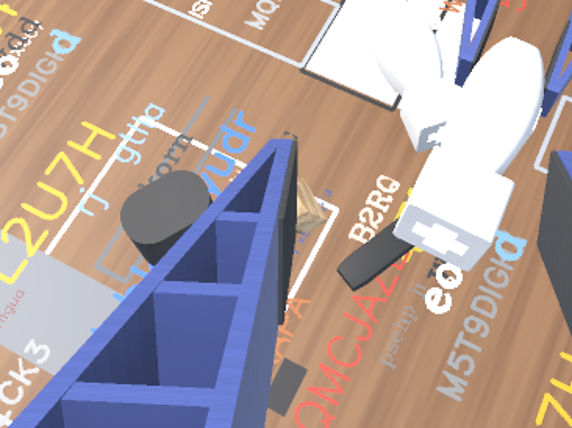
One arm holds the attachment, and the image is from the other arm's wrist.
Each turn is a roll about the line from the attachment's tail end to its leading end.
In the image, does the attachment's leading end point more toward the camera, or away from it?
Toward

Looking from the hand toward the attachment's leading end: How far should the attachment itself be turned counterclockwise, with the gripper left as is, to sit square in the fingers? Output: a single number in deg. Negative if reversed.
-6
